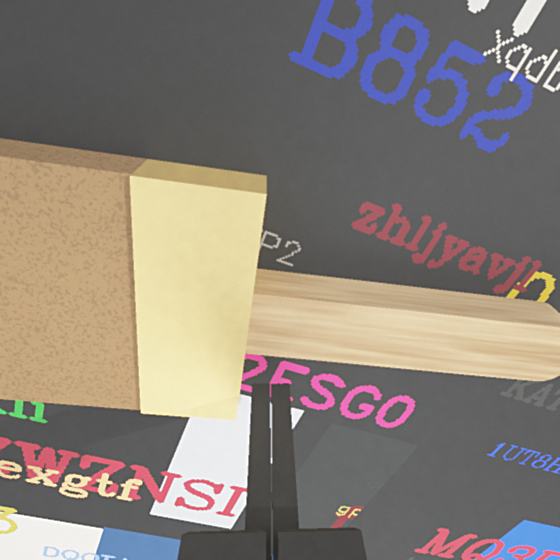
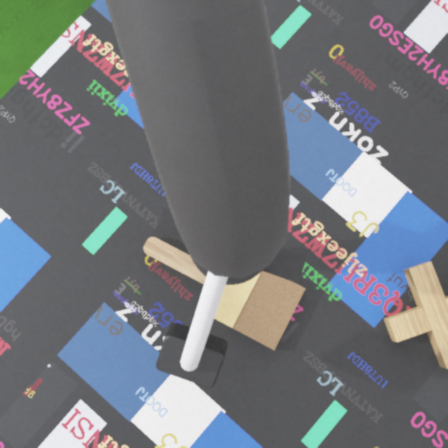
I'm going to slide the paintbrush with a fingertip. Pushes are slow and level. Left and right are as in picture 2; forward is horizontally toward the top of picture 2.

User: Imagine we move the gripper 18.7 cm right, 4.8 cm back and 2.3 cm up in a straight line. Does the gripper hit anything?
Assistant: Yes
